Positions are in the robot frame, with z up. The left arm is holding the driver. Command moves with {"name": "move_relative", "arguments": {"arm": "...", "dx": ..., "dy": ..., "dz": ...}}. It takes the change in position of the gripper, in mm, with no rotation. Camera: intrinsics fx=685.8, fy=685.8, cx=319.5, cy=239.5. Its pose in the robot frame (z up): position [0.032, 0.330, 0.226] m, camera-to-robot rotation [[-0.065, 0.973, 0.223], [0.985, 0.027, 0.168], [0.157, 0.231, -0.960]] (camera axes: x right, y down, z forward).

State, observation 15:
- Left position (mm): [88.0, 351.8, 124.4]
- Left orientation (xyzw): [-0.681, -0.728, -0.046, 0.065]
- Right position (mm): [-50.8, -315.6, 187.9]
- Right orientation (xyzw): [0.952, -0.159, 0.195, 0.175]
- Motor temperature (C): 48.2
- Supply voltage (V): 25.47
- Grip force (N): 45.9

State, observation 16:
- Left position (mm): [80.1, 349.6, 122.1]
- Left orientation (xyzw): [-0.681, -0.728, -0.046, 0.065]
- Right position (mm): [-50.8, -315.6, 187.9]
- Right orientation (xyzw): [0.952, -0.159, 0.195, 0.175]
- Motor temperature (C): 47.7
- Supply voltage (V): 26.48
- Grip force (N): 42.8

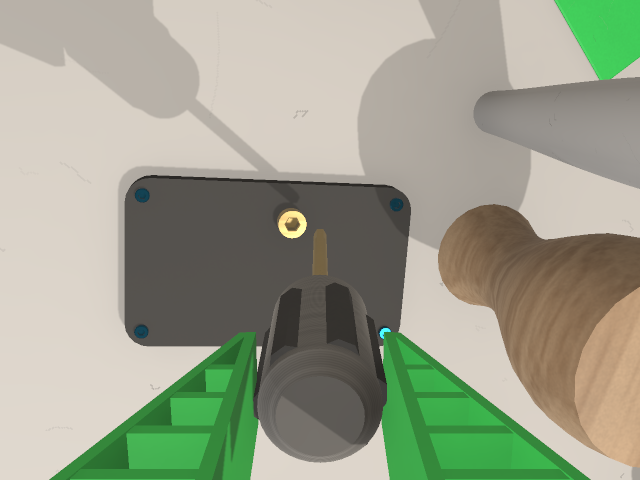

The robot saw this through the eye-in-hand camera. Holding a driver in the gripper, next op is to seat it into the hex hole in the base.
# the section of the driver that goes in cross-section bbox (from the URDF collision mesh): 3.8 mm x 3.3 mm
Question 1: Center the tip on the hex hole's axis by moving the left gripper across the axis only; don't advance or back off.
{"name": "move_relative", "arguments": {"arm": "left", "dx": 0.2, "dy": -6.8, "dz": 0.0}}

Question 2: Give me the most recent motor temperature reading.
47.7 C
